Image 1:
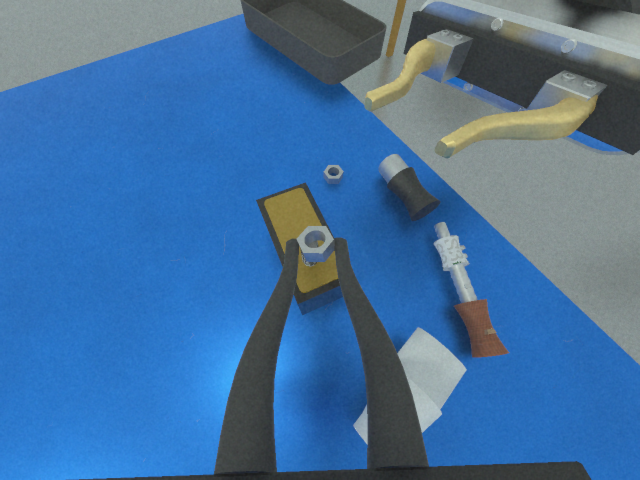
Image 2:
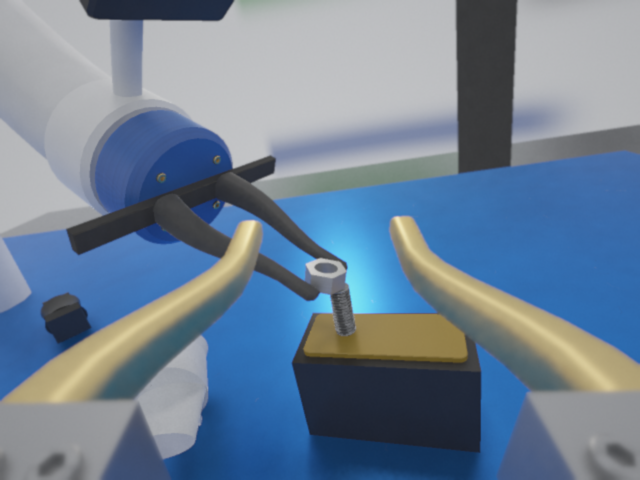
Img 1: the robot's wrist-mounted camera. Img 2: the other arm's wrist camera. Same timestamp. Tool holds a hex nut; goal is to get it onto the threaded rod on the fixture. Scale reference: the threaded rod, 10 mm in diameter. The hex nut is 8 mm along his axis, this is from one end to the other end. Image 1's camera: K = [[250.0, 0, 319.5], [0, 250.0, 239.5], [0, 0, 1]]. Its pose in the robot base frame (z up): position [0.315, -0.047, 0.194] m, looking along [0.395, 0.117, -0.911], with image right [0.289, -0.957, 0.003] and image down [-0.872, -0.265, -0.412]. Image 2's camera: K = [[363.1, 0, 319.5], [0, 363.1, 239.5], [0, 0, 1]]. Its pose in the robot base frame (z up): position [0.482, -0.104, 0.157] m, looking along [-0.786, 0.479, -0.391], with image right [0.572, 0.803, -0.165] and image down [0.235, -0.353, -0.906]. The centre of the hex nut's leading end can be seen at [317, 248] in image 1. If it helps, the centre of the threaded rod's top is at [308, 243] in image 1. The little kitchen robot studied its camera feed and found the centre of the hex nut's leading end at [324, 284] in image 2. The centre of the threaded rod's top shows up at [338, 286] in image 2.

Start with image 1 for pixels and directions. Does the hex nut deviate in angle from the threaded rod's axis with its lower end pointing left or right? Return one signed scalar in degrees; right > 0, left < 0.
8
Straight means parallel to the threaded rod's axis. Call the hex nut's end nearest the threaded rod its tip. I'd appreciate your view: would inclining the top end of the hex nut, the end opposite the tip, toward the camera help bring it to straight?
Yes
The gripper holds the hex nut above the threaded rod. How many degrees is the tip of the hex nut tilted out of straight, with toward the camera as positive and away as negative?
+12°
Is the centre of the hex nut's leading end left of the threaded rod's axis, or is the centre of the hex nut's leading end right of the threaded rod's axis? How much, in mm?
right, 4.4 mm
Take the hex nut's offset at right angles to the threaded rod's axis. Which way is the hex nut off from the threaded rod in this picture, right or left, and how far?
Right, 4.4 mm
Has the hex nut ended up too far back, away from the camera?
No
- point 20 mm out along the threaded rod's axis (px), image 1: [307, 226]
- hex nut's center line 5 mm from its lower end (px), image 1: [316, 243]
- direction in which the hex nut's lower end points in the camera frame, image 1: [0.15, 0.57, 0.81]
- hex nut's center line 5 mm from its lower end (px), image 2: [325, 274]
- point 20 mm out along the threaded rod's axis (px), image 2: [331, 246]
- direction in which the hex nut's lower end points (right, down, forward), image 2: [-0.08, 0.92, 0.39]
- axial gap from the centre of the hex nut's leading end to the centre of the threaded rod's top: 2.7 mm
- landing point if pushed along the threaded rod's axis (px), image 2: [325, 289]
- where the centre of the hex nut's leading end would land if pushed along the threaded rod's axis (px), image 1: [317, 250]
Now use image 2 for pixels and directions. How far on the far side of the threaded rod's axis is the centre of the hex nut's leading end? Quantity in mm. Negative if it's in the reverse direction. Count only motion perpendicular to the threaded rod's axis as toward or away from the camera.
-0.8
